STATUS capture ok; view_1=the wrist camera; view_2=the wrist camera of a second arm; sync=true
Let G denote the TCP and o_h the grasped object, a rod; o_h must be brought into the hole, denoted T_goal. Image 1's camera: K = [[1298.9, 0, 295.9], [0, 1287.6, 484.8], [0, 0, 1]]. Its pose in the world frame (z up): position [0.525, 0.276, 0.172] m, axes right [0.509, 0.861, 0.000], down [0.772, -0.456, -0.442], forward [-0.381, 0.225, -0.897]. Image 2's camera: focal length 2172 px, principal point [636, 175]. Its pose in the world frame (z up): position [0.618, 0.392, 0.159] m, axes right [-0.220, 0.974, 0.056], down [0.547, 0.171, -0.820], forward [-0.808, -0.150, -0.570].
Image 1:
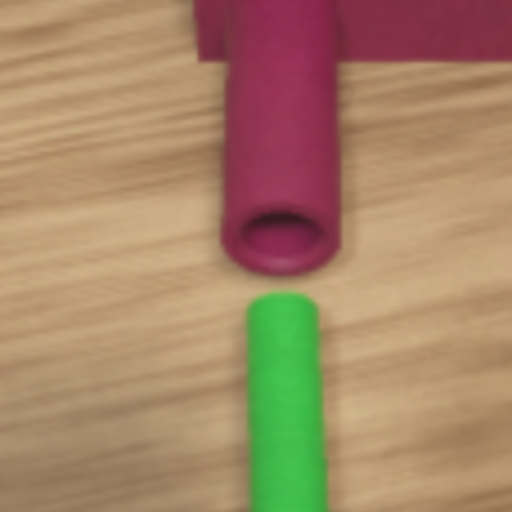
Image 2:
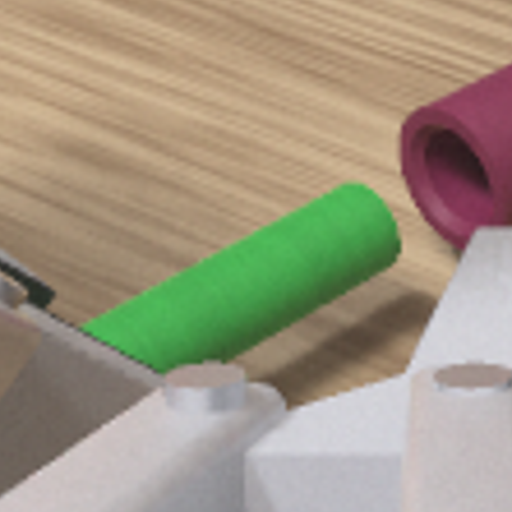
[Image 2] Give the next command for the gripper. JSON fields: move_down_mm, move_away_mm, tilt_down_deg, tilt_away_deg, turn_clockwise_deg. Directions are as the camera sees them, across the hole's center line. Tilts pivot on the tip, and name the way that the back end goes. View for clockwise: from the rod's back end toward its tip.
{"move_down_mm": -0.1, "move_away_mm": 0.2, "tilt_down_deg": -2, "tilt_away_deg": 1, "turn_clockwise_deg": 0}
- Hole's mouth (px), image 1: [281, 241]
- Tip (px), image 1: [282, 311]
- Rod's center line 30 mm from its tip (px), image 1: [289, 497]
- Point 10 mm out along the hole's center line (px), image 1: [280, 296]
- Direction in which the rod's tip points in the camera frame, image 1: [-0.04, -0.90, 0.44]
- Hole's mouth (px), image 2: [451, 180]
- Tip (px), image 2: [367, 225]
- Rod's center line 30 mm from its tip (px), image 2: [150, 347]
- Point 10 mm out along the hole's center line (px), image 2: [384, 215]
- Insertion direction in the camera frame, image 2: [0.69, -0.38, 0.62]
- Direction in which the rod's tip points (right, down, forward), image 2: [0.66, -0.40, 0.64]
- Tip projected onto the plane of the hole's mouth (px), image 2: [452, 180]
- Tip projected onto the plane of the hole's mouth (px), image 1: [282, 241]
